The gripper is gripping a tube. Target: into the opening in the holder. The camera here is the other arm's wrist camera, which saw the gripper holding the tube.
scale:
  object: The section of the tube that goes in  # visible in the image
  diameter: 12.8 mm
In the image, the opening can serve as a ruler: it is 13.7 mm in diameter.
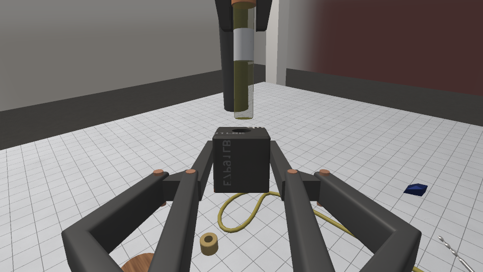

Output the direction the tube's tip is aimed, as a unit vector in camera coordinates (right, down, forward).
[0.00, 0.98, 0.21]

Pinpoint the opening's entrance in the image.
(241, 130)

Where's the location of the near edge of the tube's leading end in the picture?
(243, 119)

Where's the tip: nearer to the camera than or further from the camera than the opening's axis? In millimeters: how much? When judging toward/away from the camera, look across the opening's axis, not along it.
Unclear from this view: somewhere between 14.0 mm nearer and 2.0 mm further. I'd look again from closer, or from another side.

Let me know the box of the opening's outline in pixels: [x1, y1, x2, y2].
[232, 128, 251, 132]

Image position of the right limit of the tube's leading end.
(252, 118)

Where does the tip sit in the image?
(243, 118)

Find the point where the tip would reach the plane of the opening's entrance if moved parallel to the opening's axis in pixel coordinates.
(243, 132)

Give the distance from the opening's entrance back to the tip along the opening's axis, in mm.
9.5

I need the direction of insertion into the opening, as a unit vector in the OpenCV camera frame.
[0.00, 0.98, 0.21]

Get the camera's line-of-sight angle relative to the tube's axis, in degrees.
82
